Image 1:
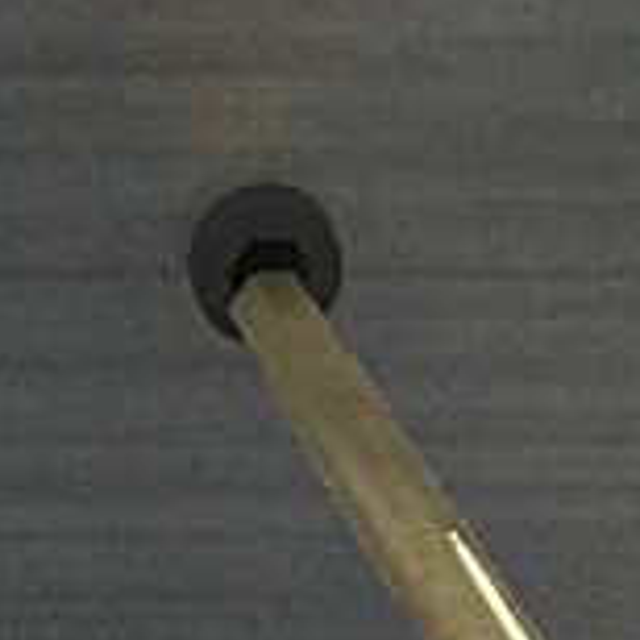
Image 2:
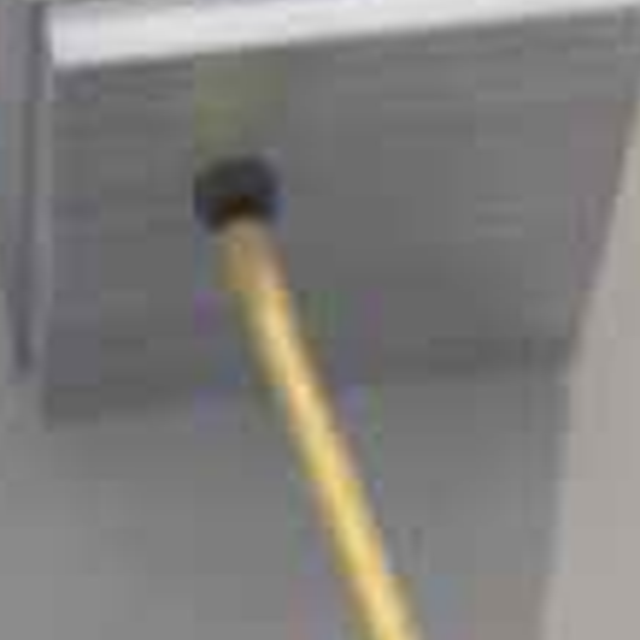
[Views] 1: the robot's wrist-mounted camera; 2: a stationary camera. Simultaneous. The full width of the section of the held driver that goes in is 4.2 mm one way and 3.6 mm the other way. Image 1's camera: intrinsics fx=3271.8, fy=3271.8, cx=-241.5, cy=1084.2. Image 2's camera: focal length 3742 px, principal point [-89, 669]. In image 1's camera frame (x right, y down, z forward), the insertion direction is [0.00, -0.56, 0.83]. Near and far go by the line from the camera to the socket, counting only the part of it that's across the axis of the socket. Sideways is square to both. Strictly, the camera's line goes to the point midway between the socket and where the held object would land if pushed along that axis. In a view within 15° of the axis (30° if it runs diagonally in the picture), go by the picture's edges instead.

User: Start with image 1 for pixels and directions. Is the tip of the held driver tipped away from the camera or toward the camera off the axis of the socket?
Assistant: Toward

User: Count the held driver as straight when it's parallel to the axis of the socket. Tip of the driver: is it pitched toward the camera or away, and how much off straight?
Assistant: Toward, 4°

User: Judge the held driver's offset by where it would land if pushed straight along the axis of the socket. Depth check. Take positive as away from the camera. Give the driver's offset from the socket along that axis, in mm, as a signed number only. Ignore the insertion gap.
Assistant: +0.7

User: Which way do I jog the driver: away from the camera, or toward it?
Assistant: toward

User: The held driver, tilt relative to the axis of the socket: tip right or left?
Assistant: Left

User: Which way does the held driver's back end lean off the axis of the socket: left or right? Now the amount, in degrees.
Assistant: 6° right

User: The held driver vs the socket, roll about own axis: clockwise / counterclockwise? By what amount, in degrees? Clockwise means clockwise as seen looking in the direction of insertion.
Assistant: 0°
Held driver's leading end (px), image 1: [268, 305]
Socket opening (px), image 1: [268, 275]
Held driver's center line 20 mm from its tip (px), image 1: [375, 474]
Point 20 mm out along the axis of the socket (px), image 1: [325, 433]
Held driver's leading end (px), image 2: [239, 231]
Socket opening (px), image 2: [238, 208]
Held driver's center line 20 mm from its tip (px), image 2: [306, 412]
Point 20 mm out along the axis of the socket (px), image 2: [279, 391]
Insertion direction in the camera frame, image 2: [-0.13, -0.85, 0.51]
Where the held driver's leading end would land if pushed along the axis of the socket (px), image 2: [236, 215]
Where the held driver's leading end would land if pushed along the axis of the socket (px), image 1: [263, 292]

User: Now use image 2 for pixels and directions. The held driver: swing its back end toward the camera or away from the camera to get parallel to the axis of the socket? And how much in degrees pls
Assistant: 2° toward
